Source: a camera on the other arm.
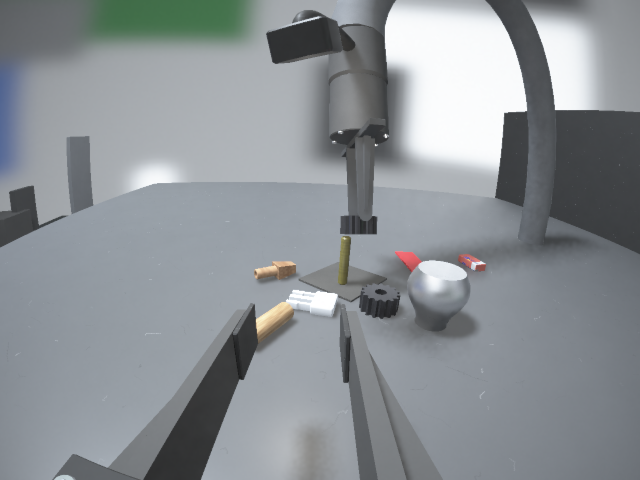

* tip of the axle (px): (346, 236)
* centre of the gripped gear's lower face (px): (358, 234)
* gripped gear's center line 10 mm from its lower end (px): (358, 223)
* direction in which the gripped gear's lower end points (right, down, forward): [-0.01, 1.00, 0.07]
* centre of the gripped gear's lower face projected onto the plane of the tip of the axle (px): (358, 238)
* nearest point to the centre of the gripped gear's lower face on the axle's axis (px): (346, 232)
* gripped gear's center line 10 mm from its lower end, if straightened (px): (359, 223)

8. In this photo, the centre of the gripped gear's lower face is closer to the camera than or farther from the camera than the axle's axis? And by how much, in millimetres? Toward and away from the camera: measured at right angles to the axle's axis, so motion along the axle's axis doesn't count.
Unclear from this view: probably between 15.0 mm closer and 0.0 mm. A closer look or another angle would help.

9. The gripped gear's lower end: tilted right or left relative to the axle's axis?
right

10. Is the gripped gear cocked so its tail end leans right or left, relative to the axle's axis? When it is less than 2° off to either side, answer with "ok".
left

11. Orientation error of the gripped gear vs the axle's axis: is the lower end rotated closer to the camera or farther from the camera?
closer

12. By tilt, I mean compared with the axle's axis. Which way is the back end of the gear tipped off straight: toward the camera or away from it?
The back end is tipped away from the camera.

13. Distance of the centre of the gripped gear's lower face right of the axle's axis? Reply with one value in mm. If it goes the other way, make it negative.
11.4

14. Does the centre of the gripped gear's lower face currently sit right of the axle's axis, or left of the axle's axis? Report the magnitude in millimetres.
right, 11.4 mm
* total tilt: 15°
